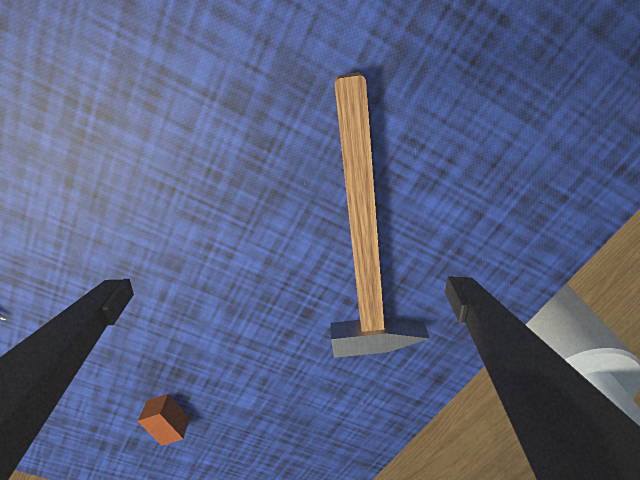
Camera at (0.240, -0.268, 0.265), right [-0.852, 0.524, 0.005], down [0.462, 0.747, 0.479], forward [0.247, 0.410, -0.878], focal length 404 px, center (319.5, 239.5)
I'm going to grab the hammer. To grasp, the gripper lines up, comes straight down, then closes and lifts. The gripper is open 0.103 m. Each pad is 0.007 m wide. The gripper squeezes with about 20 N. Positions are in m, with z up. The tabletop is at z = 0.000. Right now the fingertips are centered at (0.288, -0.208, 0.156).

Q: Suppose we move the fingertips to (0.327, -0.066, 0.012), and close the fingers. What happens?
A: It's held firmly, and lifts cleanly.

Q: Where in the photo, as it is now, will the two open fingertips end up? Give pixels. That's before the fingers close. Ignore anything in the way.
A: (293, 327) and (420, 326)

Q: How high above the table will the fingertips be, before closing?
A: 0.012 m
